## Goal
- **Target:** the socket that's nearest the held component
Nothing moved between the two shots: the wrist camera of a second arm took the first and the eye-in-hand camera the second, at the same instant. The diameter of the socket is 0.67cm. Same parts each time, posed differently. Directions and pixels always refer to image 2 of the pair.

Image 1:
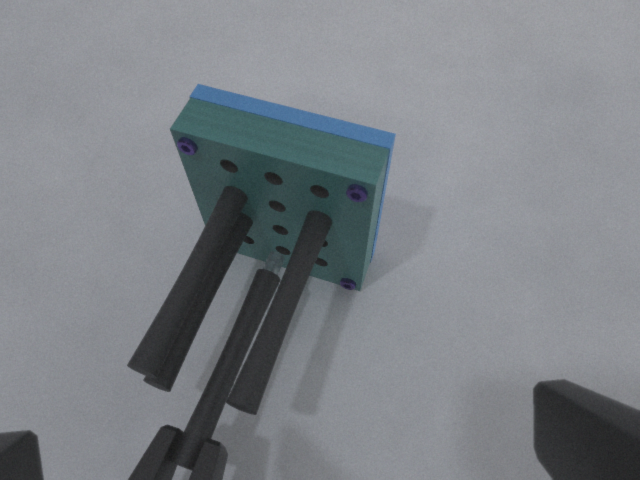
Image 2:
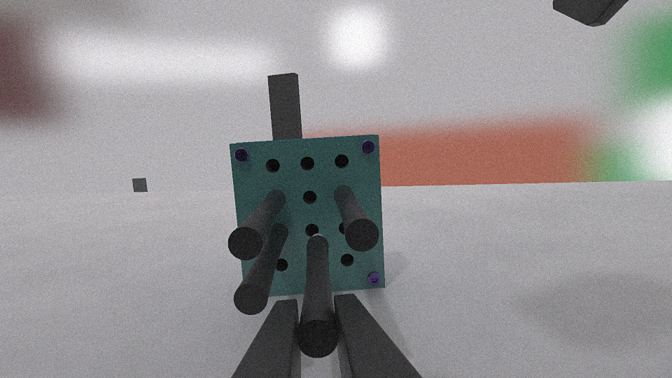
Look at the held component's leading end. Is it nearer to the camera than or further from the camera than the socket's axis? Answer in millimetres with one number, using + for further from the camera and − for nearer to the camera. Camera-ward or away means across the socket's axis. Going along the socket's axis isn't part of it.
1.7

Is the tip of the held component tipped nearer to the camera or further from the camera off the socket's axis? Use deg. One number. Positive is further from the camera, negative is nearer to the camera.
0.0
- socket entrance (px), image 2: [312, 230]
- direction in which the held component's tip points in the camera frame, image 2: [-0.04, -0.13, 0.99]

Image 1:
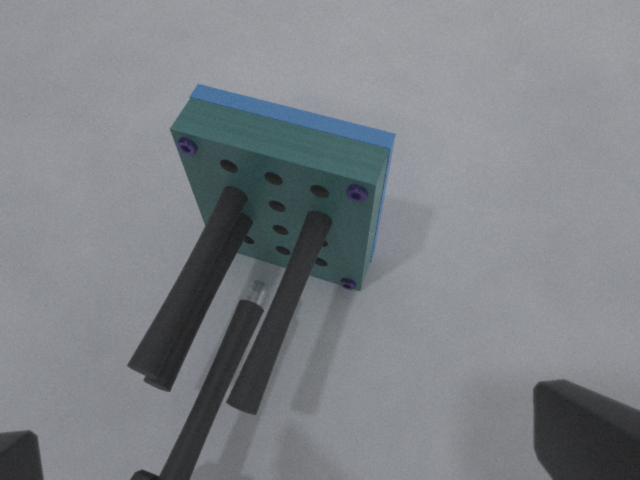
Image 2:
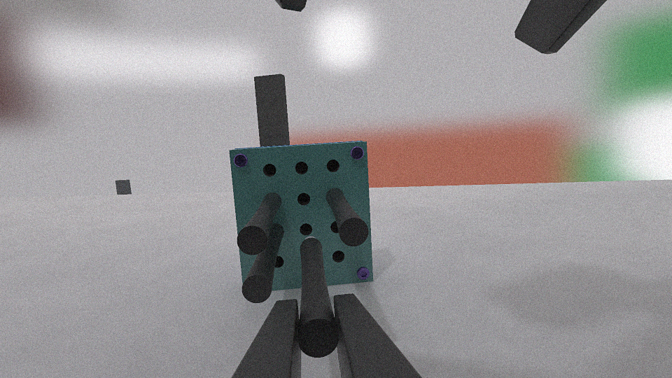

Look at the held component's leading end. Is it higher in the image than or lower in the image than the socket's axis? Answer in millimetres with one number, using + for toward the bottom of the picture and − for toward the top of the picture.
-0.3

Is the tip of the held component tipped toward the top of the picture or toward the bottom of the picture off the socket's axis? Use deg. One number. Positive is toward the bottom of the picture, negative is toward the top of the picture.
0.8
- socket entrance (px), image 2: [306, 229]
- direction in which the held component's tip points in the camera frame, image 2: [-0.09, -0.11, 0.99]

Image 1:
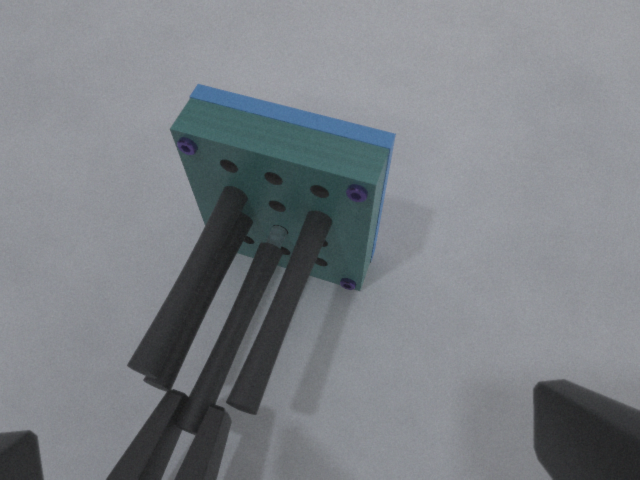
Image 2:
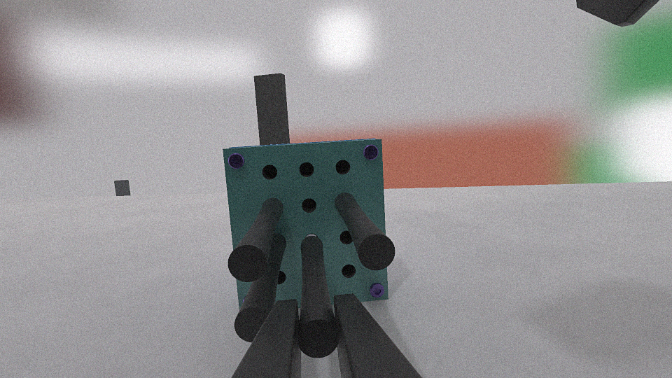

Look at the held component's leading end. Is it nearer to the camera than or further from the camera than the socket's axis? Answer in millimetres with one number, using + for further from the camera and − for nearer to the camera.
-0.1

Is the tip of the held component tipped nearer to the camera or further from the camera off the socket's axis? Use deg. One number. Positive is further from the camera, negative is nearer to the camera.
0.0
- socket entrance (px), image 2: [311, 240]
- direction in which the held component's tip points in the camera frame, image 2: [-0.08, -0.13, 0.99]

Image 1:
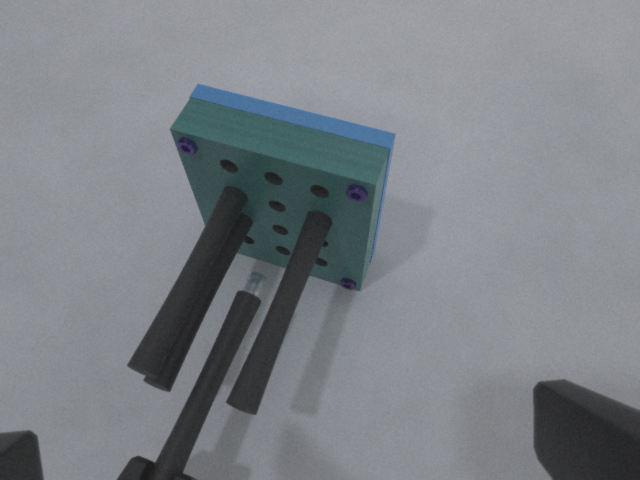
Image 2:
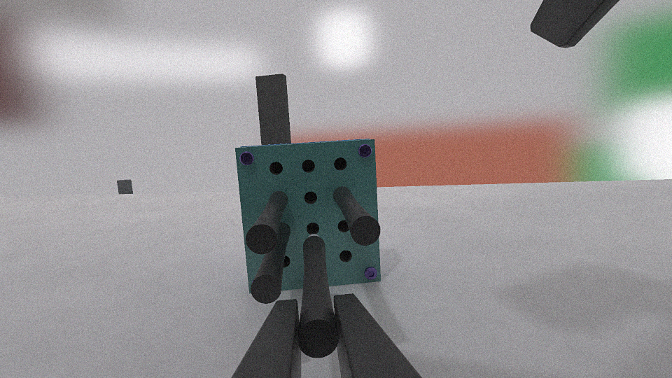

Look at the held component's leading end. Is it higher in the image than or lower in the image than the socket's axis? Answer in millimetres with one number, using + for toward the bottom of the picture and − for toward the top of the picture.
-0.1

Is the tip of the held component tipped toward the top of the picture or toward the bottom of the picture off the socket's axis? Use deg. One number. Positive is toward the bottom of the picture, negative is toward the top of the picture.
0.0
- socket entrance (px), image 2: [312, 228]
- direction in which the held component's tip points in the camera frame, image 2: [-0.07, -0.13, 0.99]

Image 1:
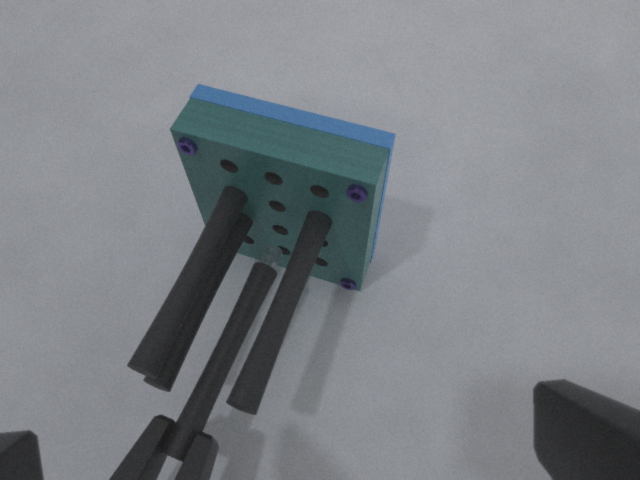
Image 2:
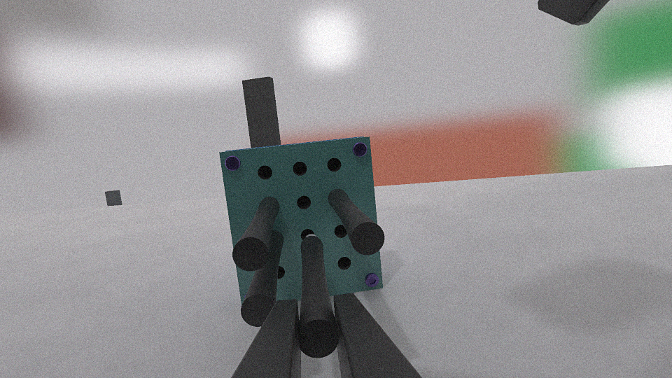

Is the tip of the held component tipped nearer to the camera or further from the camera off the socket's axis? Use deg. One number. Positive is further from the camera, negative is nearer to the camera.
-0.2
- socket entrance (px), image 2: [307, 235]
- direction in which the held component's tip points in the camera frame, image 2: [-0.08, -0.13, 0.99]

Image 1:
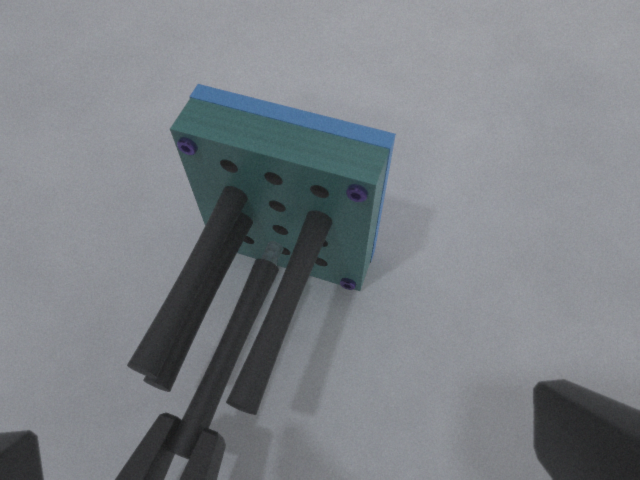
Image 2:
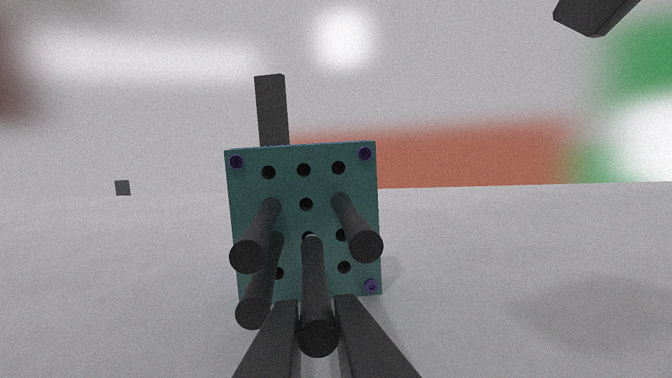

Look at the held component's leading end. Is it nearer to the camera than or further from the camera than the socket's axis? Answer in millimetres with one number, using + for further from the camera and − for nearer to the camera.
-0.9

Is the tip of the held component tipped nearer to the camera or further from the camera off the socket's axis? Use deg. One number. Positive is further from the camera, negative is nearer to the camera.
0.0
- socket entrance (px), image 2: [308, 237]
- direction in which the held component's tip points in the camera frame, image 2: [-0.08, -0.13, 0.99]
